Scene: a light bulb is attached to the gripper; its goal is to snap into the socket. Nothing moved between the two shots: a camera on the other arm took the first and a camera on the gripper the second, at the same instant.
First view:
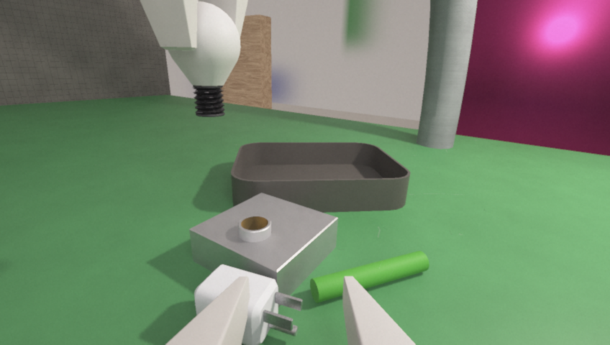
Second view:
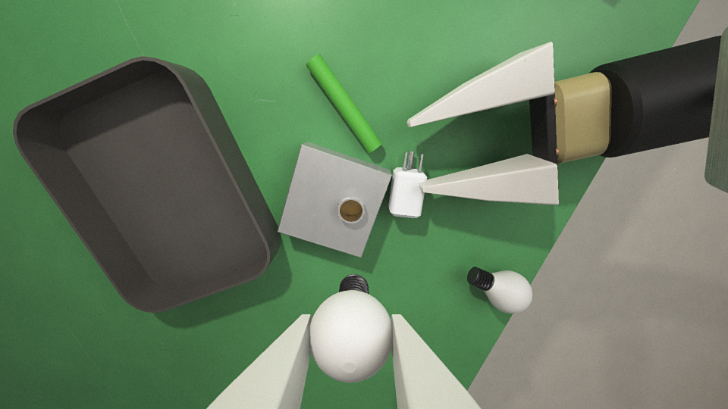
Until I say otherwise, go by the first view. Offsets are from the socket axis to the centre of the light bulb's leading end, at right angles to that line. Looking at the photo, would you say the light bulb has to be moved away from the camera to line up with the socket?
No
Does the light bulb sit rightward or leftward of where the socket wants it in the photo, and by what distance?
Leftward, 23 mm
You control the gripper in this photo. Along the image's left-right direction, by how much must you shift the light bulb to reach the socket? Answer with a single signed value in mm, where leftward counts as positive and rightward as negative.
-23 mm
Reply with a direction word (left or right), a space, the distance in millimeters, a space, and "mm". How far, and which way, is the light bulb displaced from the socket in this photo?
left 23 mm
